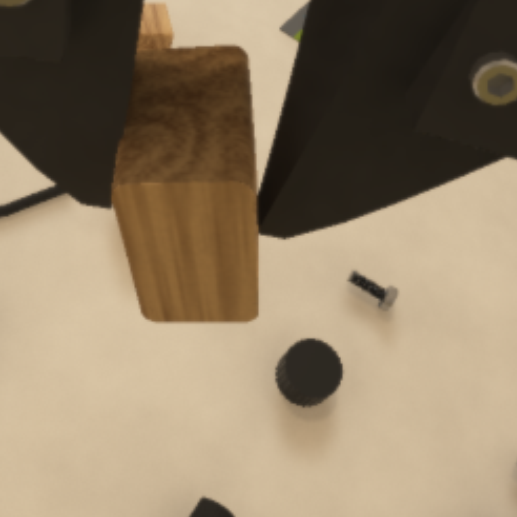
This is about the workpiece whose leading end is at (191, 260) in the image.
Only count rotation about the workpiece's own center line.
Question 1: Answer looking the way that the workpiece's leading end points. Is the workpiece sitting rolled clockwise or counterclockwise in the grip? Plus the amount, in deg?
17 degrees clockwise
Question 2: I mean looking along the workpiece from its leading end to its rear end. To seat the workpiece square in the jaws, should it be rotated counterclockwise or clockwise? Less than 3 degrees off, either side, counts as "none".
Clockwise
